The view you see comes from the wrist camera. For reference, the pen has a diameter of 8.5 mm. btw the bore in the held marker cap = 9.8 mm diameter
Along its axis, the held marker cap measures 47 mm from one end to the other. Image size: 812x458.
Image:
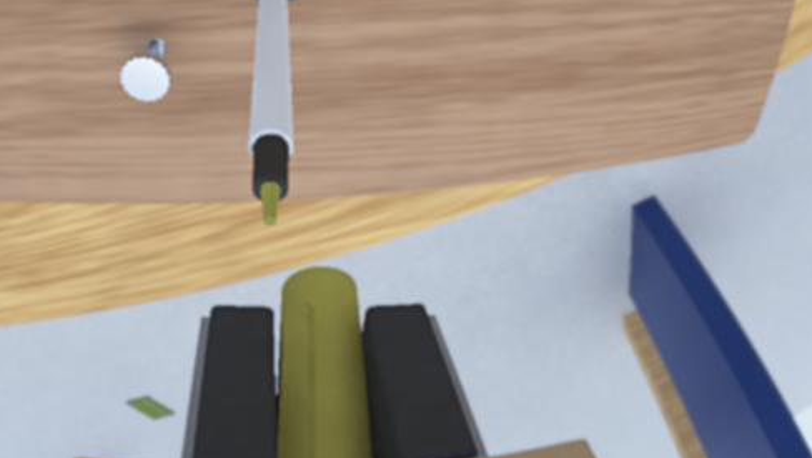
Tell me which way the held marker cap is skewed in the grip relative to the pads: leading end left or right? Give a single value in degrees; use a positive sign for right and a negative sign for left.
+3
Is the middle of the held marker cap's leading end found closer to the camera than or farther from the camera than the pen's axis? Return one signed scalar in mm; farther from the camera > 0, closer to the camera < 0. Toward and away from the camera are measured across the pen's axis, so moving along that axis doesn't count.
0
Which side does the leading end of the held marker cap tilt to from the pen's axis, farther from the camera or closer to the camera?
farther
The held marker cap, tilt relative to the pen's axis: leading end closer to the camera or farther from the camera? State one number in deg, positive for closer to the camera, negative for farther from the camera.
-3
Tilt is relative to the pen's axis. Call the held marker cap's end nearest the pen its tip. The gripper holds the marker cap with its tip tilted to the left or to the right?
The tip is tilted to the right.
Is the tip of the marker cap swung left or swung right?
It's swung right.
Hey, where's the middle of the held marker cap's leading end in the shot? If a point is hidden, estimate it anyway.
(319, 291)
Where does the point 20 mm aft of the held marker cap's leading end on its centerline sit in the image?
(321, 384)
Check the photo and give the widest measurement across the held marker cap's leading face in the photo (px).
76
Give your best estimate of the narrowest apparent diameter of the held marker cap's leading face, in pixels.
50
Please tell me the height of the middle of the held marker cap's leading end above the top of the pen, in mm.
19
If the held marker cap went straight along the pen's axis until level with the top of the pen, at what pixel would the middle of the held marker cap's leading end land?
(314, 219)
